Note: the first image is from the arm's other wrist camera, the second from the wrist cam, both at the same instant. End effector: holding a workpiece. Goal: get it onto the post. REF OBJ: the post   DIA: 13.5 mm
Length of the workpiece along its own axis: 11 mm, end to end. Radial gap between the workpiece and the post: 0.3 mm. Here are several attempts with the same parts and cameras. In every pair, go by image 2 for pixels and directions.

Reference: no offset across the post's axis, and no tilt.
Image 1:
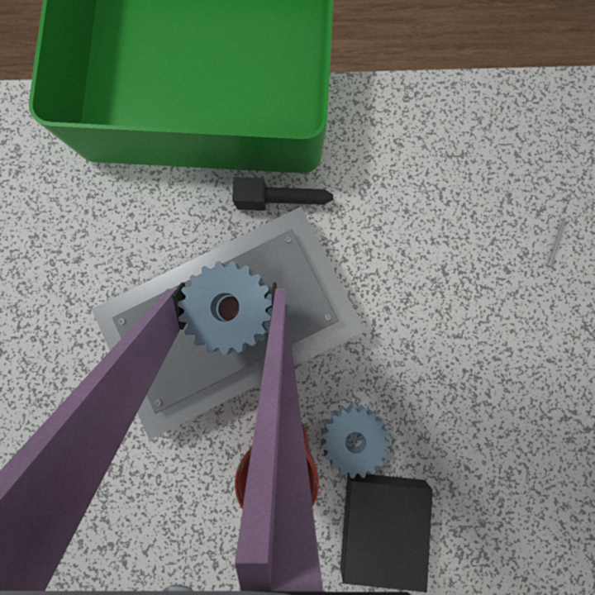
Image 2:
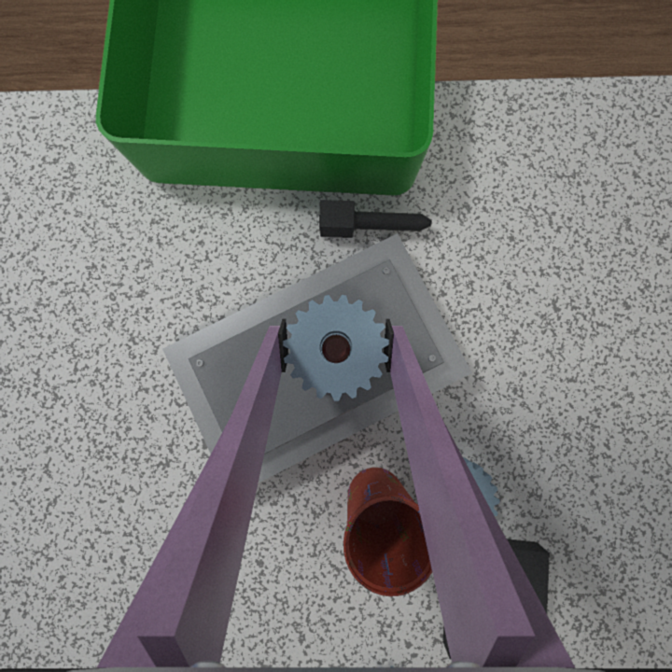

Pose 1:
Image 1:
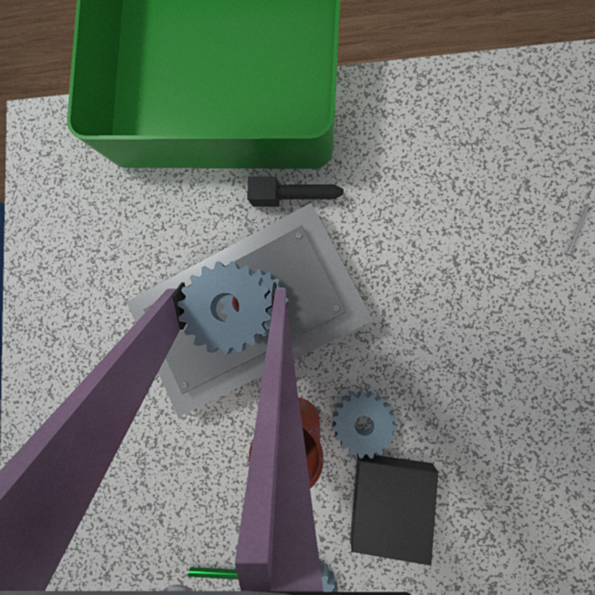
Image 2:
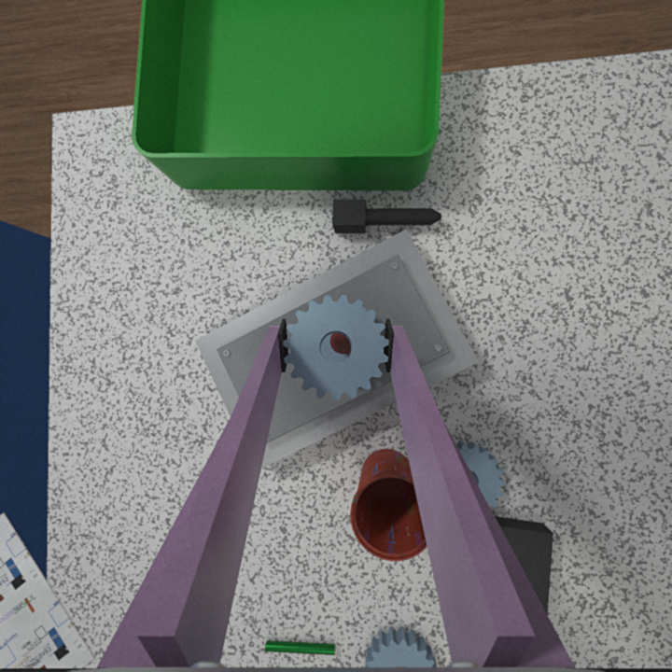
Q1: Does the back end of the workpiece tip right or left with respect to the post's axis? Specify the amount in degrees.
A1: 5.7 deg right
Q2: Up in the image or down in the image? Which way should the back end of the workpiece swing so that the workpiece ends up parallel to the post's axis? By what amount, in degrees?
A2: 2.5 deg down

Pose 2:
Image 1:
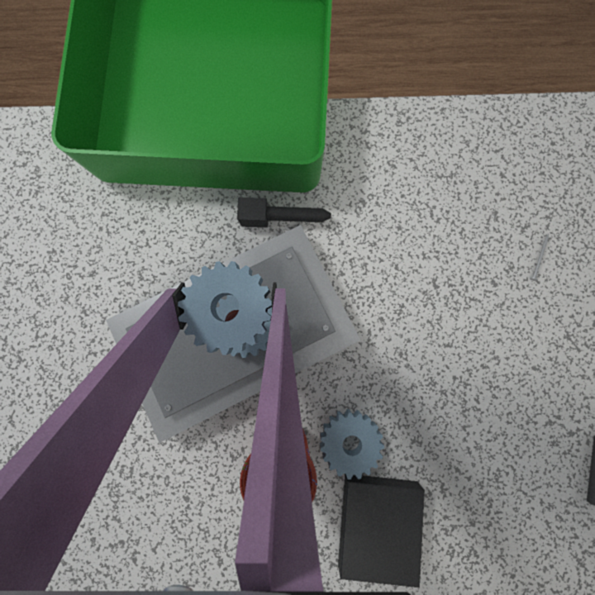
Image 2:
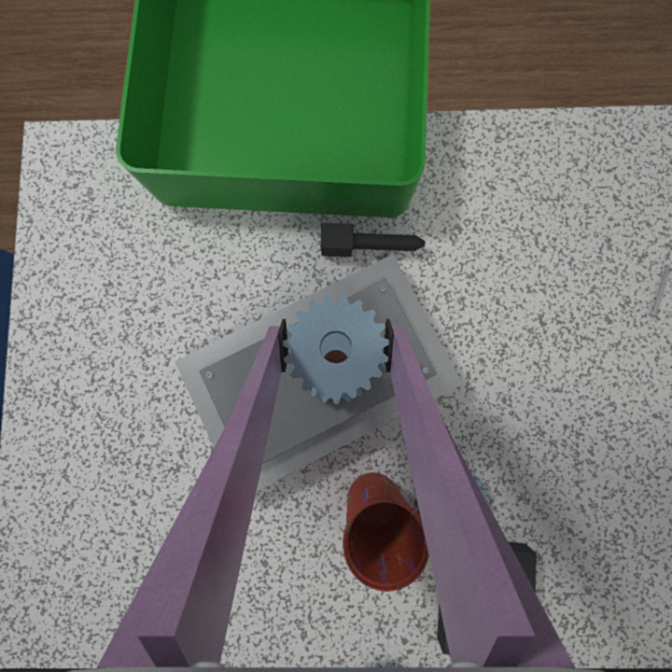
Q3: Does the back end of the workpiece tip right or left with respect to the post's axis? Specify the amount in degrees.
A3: 0.1 deg right
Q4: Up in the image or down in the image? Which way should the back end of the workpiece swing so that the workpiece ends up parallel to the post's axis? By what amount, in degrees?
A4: 1.0 deg up
